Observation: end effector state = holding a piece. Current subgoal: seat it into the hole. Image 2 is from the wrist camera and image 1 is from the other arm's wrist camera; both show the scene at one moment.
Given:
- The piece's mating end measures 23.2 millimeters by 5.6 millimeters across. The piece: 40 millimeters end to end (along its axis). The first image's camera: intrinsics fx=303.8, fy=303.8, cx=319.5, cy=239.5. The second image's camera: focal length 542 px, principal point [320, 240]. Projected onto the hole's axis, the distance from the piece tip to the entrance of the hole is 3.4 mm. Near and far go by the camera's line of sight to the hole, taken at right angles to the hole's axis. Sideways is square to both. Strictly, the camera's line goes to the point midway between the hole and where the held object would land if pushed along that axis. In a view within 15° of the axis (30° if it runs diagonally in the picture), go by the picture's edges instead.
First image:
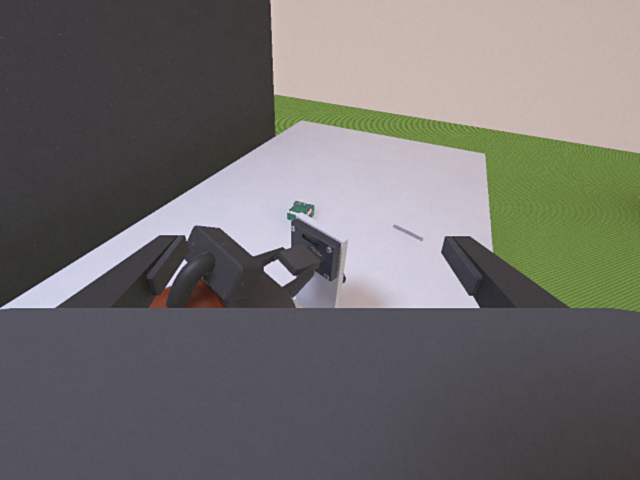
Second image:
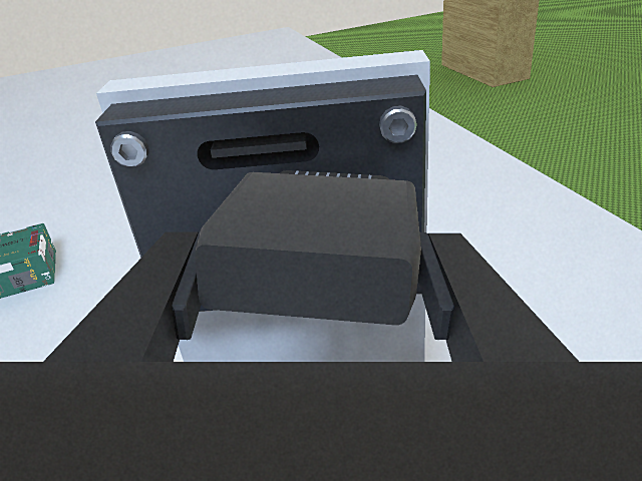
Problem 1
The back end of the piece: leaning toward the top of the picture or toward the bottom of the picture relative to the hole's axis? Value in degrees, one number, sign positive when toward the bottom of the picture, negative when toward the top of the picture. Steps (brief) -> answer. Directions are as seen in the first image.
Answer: Leading end at [317, 253]
30 mm back along its center line: [294, 261]
If it were straight, that would be at [296, 267]
The difference has a component of 6.2 px toward the top of the picture
At about 1.03 px/mm, that's 6.2 / 1.03 = 6.0 mm
Its back end leans asin(6.0 / 30) = 12° that way, so its leading end points toward the bottom of the picture
Answer: -12
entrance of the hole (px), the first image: [310, 240]
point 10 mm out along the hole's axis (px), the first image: [303, 244]
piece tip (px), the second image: [333, 186]
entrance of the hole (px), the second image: [258, 151]
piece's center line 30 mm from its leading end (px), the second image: [312, 252]
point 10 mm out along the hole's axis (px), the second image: [253, 174]
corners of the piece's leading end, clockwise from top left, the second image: [275, 169], [394, 175], [392, 203], [275, 196]
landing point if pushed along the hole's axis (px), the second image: [333, 178]
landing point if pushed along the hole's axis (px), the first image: [319, 251]
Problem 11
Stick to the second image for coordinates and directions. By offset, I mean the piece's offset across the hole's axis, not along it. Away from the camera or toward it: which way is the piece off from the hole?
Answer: away
